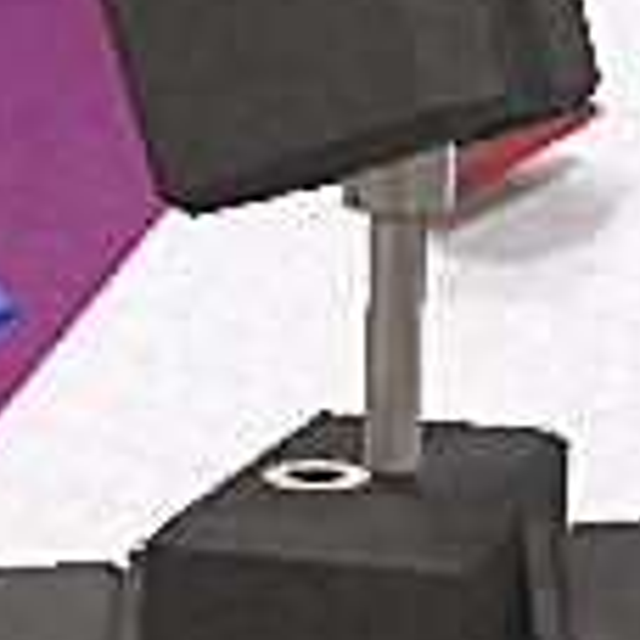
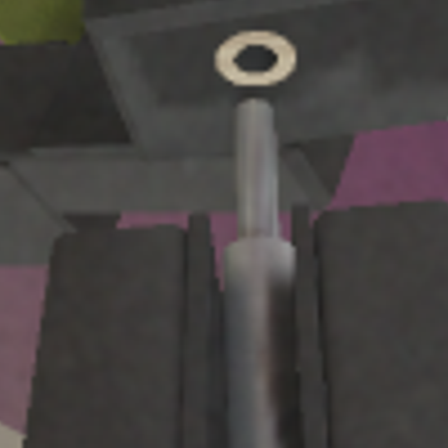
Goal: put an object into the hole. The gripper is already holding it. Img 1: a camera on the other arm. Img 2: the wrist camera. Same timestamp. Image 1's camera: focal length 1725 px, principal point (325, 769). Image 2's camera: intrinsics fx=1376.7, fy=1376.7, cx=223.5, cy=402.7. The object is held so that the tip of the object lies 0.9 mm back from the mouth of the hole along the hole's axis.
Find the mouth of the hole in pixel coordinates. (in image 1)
(316, 475)

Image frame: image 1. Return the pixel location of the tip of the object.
(391, 474)

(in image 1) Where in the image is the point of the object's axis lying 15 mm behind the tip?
(397, 254)

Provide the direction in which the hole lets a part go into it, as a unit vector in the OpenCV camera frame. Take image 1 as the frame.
[-0.01, 0.91, 0.41]

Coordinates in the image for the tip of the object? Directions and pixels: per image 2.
(253, 107)

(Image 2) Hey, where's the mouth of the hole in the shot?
(255, 59)

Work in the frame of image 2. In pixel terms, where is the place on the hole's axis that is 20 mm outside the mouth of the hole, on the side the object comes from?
(264, 230)

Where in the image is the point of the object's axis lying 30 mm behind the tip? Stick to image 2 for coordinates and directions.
(264, 369)

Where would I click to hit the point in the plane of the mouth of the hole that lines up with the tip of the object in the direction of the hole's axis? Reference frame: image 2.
(252, 100)

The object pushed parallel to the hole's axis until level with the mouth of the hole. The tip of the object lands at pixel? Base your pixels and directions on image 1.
(391, 487)

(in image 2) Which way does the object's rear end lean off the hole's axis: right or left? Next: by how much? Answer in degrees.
0°

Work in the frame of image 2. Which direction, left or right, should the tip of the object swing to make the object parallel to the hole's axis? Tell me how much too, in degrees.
0°

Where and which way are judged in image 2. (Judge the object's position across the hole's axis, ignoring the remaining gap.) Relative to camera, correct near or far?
Near

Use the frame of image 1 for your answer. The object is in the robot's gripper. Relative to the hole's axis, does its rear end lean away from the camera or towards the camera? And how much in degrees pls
0°
